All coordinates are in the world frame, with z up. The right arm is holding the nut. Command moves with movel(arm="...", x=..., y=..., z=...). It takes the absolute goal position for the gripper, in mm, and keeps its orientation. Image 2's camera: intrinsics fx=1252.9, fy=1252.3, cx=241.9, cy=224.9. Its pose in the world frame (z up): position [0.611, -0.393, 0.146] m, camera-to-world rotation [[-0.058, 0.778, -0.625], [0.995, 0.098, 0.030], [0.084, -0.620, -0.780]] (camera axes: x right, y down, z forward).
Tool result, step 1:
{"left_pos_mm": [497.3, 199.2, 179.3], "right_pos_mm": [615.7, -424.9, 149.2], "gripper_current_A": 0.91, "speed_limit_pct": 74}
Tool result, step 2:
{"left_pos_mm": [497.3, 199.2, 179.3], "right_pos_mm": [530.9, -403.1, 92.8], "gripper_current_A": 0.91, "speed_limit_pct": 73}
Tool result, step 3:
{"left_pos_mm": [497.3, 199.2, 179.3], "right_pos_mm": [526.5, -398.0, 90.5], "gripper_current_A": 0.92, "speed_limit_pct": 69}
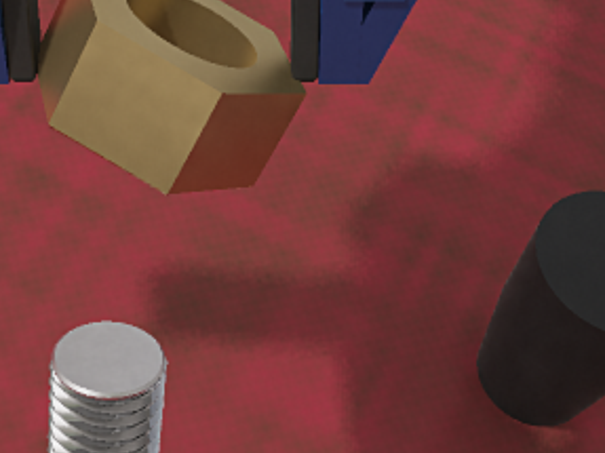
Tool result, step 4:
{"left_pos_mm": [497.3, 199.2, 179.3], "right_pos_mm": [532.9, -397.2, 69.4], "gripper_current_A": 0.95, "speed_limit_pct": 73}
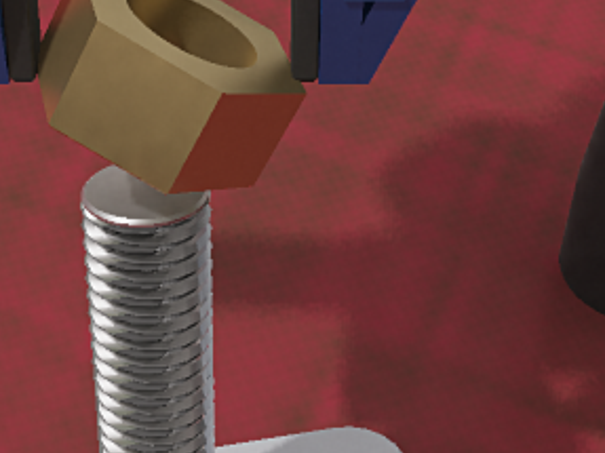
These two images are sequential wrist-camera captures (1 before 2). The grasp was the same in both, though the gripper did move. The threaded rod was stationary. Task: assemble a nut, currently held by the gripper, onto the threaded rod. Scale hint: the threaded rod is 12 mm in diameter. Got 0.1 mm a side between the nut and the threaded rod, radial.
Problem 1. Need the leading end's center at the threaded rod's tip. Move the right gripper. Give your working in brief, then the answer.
Now at [532.9, -397.2, 69.4]
Move by [2.1, 0.6, -6.0]
x: 532.9 + 2.1 = 535.0
y: -397.2 + 0.6 = -396.6
z: 69.4 - 6.0 = 63.4
Answer: movel(arm="right", x=535.0, y=-396.6, z=63.4)
